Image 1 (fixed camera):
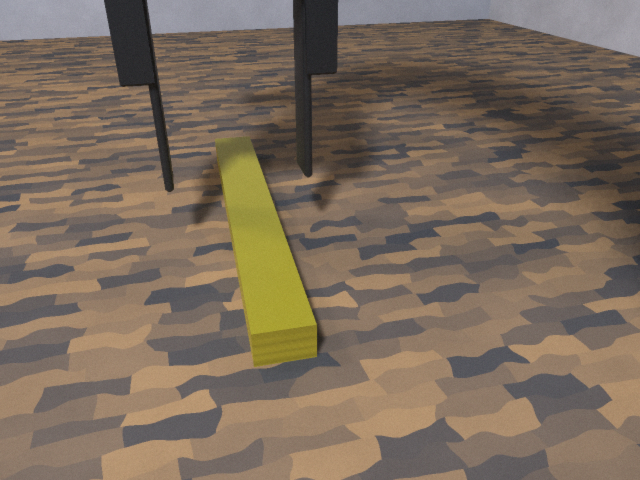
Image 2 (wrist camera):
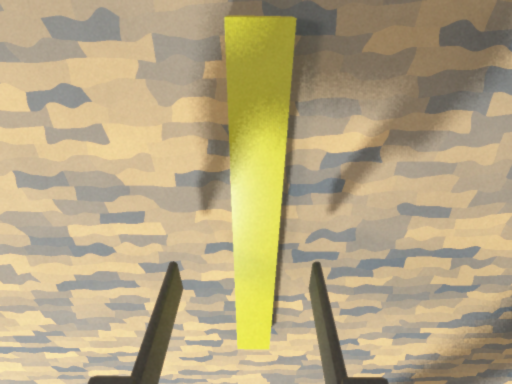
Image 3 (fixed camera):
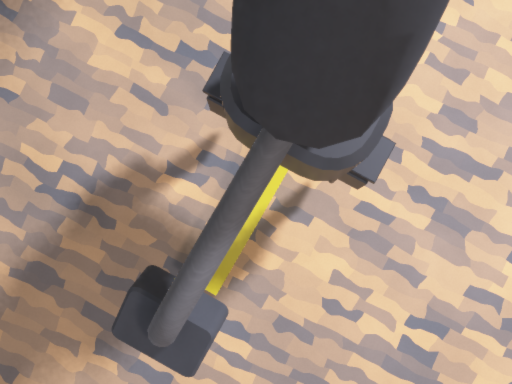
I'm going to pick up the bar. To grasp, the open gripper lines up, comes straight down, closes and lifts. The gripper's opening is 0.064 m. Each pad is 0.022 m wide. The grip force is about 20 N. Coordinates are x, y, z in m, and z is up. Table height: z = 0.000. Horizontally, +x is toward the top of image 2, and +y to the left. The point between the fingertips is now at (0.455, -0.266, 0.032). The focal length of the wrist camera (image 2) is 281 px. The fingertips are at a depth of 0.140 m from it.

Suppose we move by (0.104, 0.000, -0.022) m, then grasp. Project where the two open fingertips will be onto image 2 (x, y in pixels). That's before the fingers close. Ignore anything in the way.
(152, 32) and (332, 30)

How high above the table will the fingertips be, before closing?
0.010 m

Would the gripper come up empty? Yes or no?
No

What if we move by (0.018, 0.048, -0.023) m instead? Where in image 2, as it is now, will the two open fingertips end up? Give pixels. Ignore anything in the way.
(95, 218) and (215, 218)

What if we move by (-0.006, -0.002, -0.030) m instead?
(197, 241) and (304, 241)

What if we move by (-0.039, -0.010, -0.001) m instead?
(209, 318) and (320, 318)

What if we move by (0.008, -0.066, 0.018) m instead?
(323, 297) and (475, 297)
